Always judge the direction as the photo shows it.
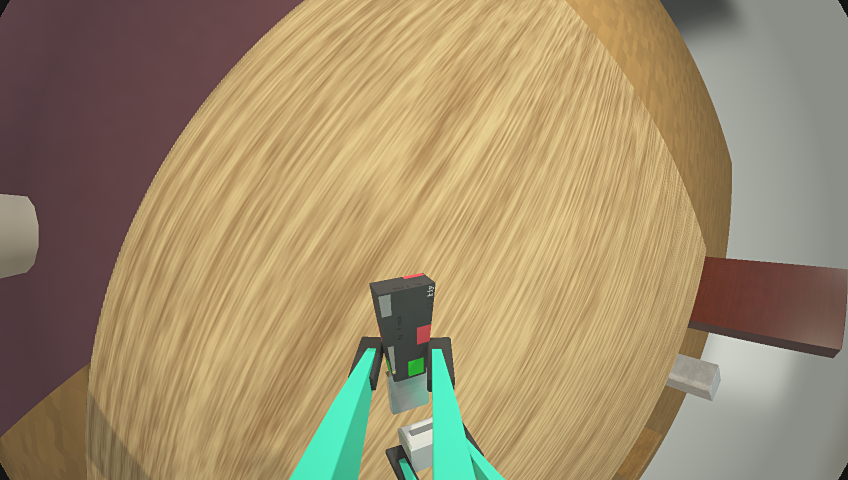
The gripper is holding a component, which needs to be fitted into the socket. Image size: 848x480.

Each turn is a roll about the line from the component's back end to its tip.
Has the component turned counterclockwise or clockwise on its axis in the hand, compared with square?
Counterclockwise
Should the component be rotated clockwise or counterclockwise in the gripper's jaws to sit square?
Clockwise
